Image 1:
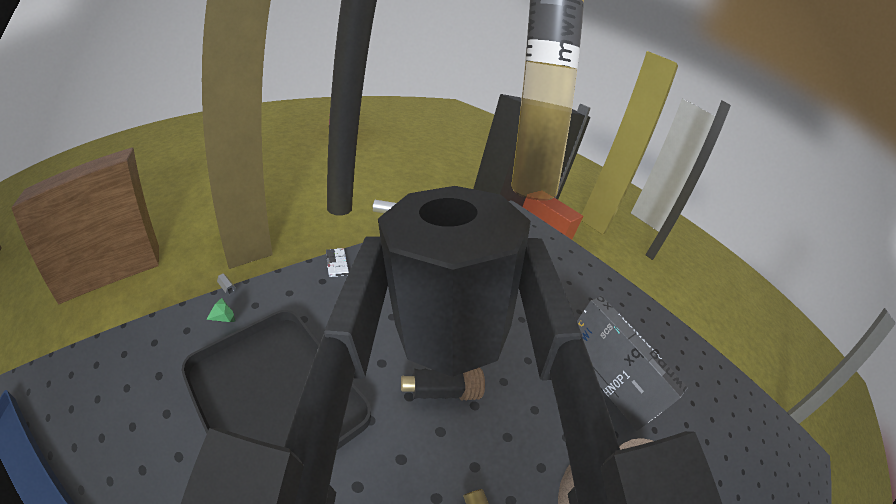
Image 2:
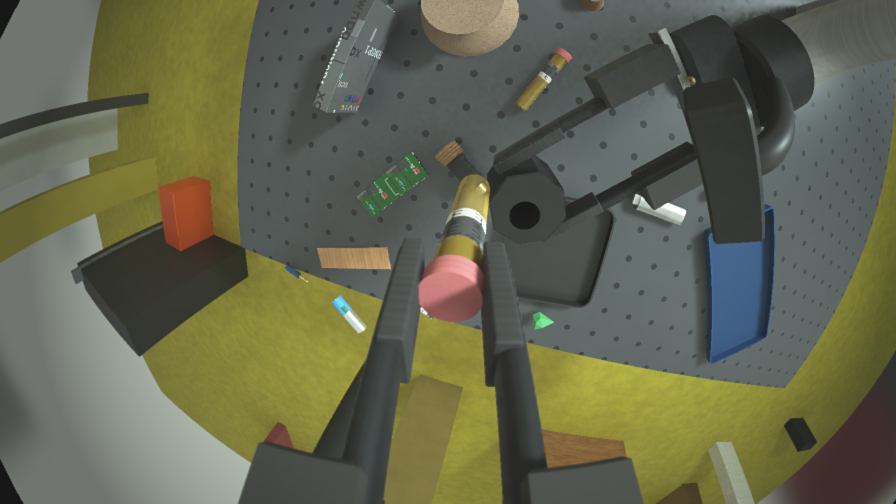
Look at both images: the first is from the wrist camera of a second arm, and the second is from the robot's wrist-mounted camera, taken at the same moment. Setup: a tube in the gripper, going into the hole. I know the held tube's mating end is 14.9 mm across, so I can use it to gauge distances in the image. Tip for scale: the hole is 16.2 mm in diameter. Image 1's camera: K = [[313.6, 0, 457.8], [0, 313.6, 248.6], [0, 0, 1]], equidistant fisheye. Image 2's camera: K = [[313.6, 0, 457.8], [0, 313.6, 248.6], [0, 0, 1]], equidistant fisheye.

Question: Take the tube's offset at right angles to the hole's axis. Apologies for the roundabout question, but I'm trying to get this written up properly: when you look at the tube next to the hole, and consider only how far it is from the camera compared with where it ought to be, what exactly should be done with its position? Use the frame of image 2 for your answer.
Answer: Move it farther from the camera
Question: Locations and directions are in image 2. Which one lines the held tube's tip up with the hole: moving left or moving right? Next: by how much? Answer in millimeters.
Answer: Right, 23.1 mm
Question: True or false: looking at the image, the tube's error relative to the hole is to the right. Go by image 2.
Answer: False
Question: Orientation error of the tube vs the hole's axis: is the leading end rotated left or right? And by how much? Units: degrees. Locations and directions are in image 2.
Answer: Right, 4°
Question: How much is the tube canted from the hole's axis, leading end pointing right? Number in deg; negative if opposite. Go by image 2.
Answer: +4
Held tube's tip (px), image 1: (533, 191)
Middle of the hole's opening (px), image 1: (448, 211)
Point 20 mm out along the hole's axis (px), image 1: (448, 141)
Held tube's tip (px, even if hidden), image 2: (474, 188)
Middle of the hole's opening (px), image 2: (524, 215)
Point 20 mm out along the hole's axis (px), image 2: (530, 235)
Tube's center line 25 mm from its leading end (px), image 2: (469, 209)
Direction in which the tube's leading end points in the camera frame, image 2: [0.13, -0.53, 0.84]
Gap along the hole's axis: 0.6 mm
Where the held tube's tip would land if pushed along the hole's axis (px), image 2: (474, 187)
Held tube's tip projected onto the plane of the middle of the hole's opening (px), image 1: (533, 193)
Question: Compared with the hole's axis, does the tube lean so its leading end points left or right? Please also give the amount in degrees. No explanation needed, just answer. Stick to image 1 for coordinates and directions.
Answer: Left, 2°
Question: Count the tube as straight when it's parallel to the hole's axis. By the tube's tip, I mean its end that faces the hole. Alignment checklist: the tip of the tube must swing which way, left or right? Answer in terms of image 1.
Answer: right
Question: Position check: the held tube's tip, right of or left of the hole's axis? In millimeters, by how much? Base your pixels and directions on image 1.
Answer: Right, 24.8 mm
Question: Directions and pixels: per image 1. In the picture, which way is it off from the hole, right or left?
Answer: right
